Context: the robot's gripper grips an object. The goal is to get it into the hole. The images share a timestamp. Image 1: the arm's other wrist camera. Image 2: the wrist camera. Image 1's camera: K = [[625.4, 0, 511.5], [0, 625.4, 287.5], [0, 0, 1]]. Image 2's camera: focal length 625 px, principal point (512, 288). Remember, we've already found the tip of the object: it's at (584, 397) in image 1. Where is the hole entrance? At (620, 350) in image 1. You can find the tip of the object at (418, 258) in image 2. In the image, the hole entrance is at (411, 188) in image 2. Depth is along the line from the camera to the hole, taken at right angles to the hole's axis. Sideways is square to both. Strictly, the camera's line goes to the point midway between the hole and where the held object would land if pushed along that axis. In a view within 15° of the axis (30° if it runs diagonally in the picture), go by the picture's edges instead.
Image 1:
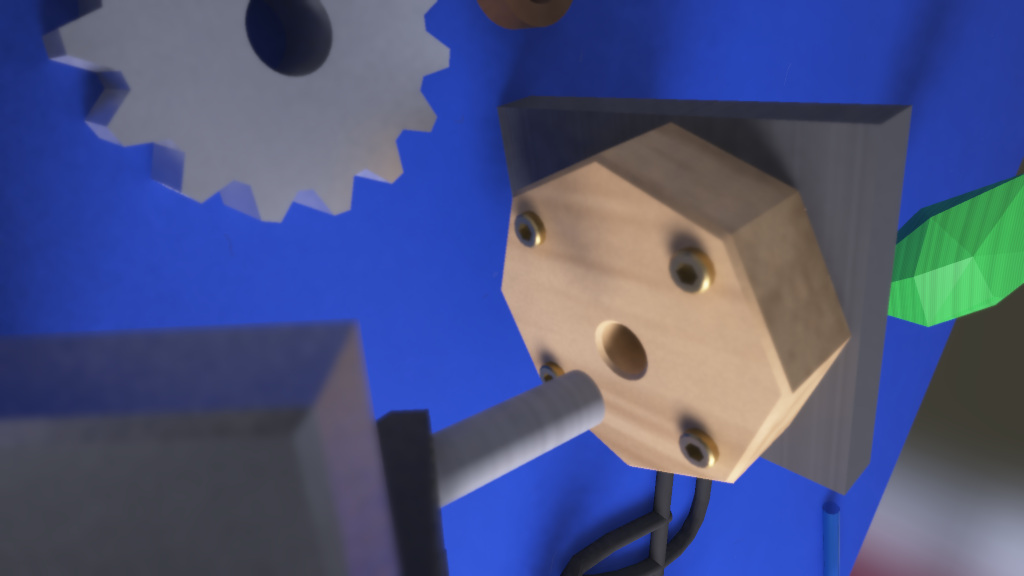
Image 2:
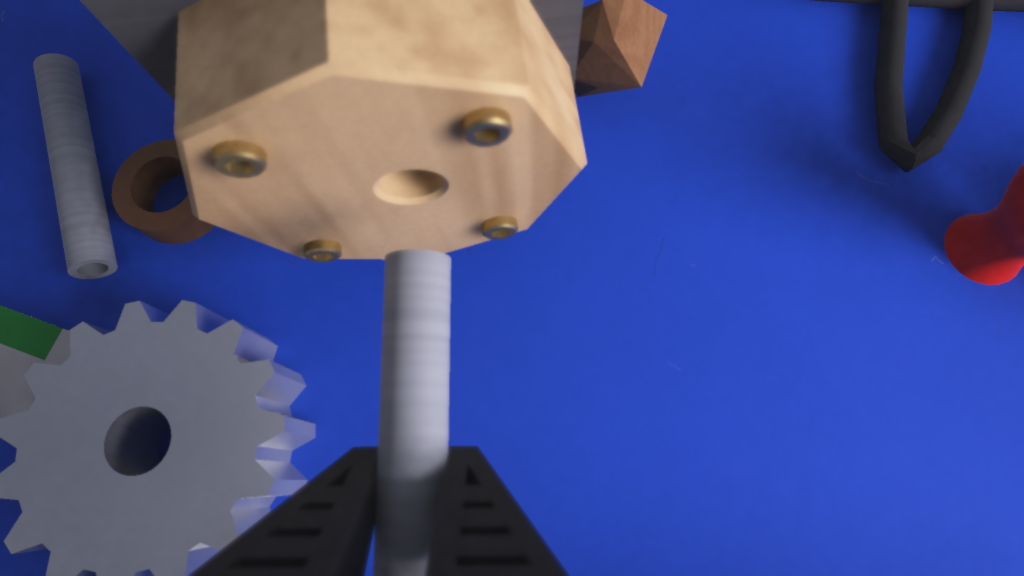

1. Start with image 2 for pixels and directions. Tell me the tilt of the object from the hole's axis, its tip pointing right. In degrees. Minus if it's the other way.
+6

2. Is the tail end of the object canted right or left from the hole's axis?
Left

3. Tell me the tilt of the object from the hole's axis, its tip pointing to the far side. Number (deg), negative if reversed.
-6

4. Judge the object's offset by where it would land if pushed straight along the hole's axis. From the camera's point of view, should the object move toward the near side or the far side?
Toward the far side.

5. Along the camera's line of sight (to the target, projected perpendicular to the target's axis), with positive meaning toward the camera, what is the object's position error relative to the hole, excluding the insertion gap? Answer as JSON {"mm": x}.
{"mm": 3.3}
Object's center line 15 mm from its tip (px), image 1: (508, 434)
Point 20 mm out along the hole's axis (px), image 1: (538, 409)
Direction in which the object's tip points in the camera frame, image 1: [0.80, -0.27, 0.53]
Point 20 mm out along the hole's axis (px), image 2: (422, 311)
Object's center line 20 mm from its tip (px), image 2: (414, 399)
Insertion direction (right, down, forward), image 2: [-0.13, -0.95, 0.30]
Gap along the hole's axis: 13.0 mm
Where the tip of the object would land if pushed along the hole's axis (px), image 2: (411, 177)
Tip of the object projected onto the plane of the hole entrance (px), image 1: (635, 359)
